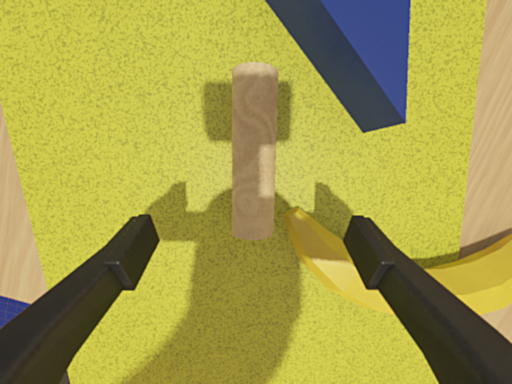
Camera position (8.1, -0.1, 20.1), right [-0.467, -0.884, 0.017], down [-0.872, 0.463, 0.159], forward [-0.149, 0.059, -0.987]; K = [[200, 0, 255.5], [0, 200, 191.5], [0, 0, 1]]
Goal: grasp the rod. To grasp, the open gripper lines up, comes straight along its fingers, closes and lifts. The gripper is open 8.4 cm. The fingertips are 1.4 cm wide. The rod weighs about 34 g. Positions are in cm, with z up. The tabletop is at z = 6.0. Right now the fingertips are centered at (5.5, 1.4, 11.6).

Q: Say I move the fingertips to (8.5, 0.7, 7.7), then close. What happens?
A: It's held firmly, and lifts cleanly.

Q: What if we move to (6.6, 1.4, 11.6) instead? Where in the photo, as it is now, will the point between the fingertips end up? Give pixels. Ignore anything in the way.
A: (239, 205)

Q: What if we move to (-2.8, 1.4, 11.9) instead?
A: (331, 372)

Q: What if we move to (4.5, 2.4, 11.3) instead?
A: (242, 253)
